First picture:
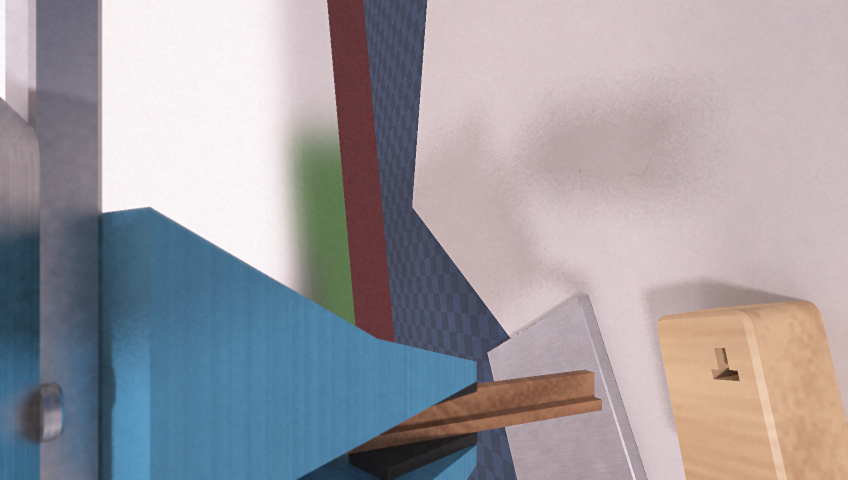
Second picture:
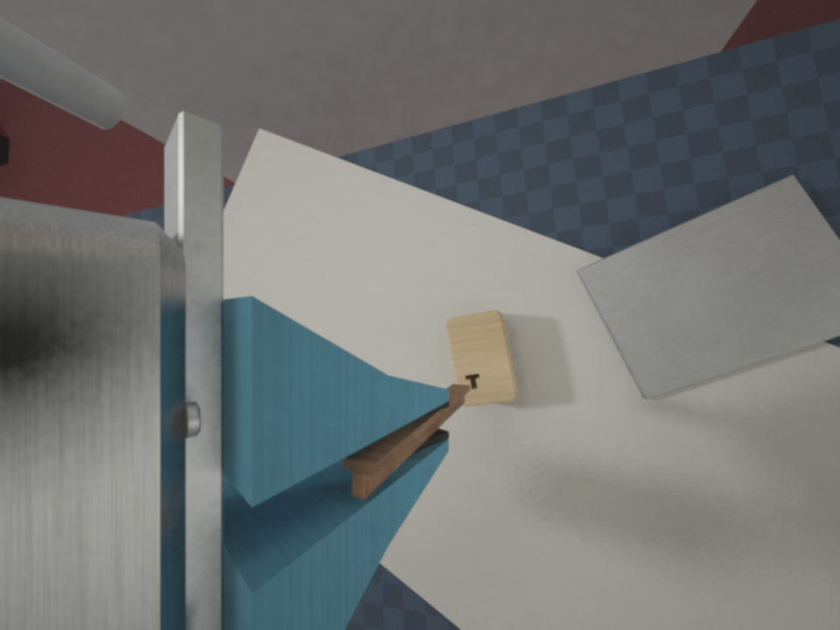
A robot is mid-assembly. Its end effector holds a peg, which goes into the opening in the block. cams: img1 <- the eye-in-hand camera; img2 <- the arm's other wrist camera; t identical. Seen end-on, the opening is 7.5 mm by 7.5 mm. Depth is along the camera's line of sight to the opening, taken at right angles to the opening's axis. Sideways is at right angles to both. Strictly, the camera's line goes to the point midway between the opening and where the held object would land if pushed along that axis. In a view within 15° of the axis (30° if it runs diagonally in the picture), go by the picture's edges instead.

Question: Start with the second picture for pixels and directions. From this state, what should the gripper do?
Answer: Tilt the peg's tail end 6° right and 4° toward the top of the picture, pivoting on its leading end. Twist it 11° counterclockwise, as seen from its tail end. Then guide it straight in.
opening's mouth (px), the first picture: (722,364)
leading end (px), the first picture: (590,387)
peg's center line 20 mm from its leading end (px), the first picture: (512,399)
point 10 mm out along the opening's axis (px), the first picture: (689,370)
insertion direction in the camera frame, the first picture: [0.95, -0.07, 0.31]
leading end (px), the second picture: (461,393)
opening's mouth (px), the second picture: (473,381)
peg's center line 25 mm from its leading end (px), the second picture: (441,409)
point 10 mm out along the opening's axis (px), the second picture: (470,384)
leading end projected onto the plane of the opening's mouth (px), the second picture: (473,381)
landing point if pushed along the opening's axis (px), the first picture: (722,363)

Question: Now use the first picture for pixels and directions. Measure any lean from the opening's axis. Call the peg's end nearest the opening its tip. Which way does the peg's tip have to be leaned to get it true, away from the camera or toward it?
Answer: Toward
